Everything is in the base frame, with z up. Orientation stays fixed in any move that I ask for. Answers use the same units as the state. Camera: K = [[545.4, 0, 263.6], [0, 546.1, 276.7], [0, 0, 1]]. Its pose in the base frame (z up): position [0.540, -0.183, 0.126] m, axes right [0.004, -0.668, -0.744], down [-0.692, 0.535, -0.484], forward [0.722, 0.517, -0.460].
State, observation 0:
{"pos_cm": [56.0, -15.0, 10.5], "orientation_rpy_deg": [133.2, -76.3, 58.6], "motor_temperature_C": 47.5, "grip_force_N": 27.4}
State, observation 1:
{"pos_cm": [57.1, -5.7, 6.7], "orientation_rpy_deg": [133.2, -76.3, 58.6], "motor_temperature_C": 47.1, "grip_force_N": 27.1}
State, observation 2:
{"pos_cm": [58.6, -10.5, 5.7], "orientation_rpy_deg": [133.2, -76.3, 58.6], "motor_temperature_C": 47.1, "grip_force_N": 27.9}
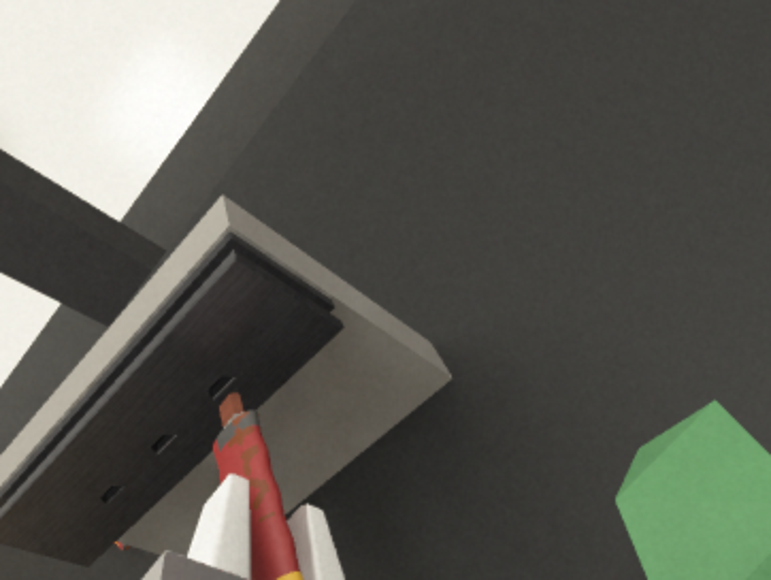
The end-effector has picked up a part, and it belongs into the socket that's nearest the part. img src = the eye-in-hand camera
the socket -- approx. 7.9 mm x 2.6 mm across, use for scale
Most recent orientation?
[133.2, -76.3, 58.6]
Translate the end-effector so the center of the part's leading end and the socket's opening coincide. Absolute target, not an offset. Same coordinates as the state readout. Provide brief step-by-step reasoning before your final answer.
Now at [58.6, -10.5, 5.7]
Move by [0.7, 0.5, -0.1]
x: 58.6 + 0.7 = 59.3
y: -10.5 + 0.5 = -10.0
z: 5.7 - 0.1 = 5.6
Answer: [59.3, -10.0, 5.6]
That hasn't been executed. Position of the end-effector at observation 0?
[56.0, -15.0, 10.5]
